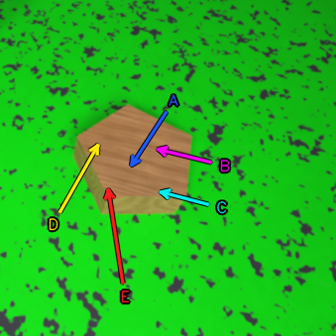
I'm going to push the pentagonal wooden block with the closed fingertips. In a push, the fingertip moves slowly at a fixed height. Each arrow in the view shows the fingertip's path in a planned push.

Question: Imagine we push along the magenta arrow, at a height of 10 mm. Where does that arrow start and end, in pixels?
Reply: From (210, 162) to (158, 149)

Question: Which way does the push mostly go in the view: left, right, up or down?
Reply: left

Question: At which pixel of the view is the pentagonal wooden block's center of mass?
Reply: (133, 161)

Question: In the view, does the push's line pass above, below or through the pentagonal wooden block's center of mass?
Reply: Above it

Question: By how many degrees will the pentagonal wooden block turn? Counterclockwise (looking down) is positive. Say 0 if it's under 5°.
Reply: 24
